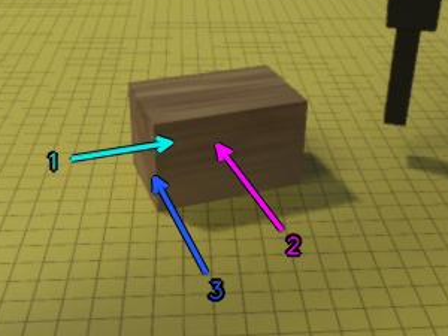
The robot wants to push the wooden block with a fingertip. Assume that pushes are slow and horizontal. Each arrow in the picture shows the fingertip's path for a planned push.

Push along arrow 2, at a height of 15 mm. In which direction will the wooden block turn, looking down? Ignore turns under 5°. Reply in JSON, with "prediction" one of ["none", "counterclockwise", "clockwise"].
{"prediction": "none"}

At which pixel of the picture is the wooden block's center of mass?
[215, 133]

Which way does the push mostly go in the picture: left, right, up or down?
up
